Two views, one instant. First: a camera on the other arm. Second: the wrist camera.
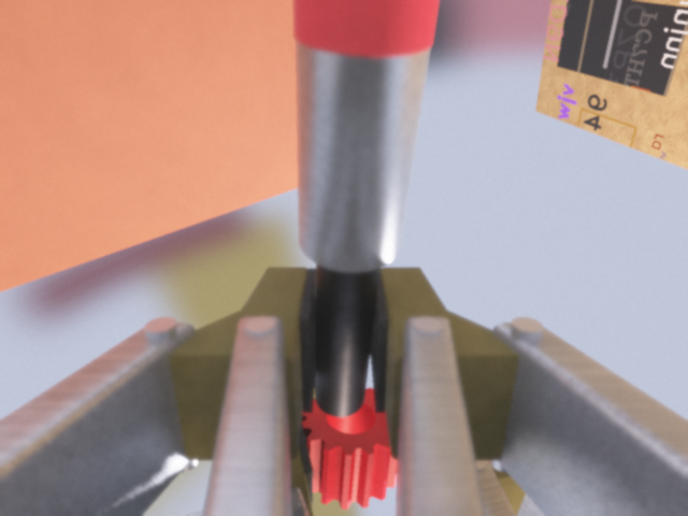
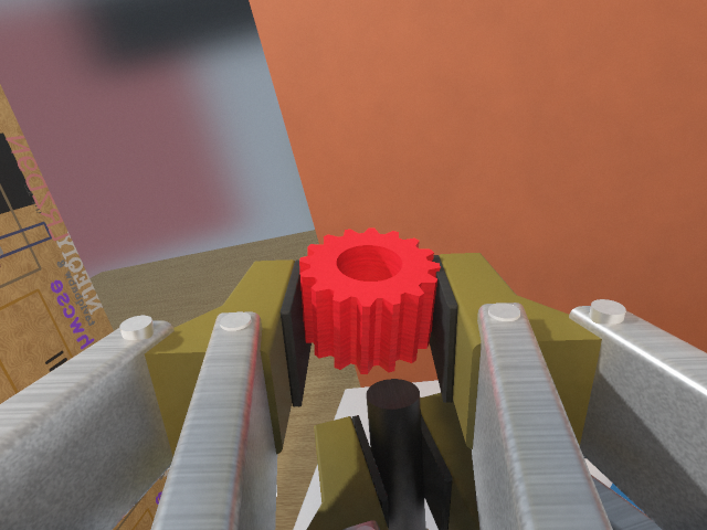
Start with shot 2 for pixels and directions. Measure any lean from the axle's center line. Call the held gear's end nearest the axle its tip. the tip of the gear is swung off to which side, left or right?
left
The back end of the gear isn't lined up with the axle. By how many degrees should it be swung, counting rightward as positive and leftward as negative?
-5°
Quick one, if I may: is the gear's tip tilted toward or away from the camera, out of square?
Away
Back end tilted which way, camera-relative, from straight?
Toward the camera.
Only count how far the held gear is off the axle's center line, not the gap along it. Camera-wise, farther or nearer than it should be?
Farther
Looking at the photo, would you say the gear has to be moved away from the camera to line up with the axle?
No
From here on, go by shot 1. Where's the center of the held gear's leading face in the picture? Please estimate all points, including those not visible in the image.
(351, 416)
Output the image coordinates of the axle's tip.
(339, 395)
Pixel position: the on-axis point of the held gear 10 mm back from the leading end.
(348, 447)
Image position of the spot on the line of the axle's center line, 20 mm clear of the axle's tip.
(336, 443)
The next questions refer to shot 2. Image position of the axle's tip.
(392, 393)
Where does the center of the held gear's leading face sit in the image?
(367, 326)
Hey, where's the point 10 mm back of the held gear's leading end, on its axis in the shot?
(368, 288)
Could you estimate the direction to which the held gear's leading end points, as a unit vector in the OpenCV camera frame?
[-0.01, 0.83, 0.56]
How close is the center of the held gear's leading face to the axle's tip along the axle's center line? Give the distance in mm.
14 mm
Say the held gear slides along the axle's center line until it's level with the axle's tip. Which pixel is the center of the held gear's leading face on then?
(371, 386)
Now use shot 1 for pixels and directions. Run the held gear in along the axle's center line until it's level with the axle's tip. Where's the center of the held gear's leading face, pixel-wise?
(354, 380)
